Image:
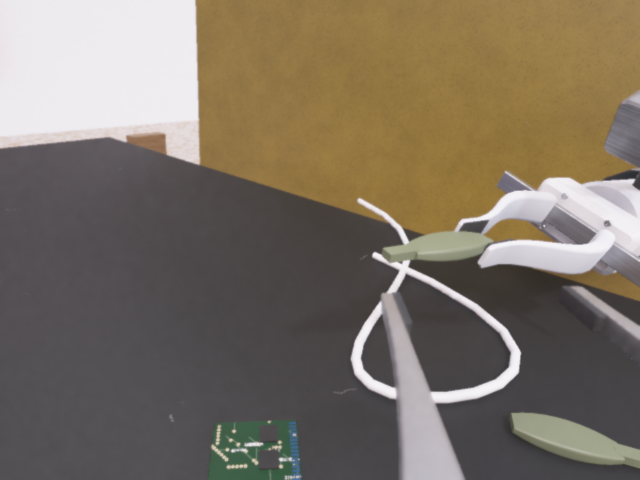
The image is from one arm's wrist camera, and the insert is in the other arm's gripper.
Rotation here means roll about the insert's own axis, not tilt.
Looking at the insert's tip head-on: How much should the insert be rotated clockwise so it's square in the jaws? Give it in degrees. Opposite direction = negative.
15
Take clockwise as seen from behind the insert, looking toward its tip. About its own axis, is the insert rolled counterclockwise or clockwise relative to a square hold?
clockwise
